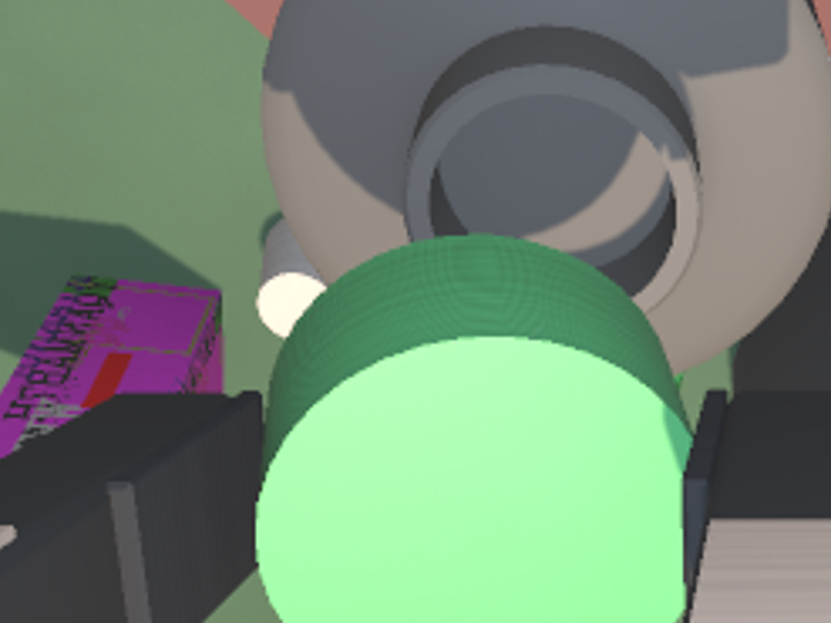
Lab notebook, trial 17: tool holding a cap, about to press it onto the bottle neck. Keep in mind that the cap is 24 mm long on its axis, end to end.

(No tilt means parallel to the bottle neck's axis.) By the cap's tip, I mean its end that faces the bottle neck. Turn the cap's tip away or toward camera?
toward

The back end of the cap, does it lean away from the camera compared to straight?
No

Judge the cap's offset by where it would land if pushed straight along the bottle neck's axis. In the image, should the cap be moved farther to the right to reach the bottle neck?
Yes

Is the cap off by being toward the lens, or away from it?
Away from the lens, 4 mm.

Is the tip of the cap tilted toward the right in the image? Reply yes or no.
no
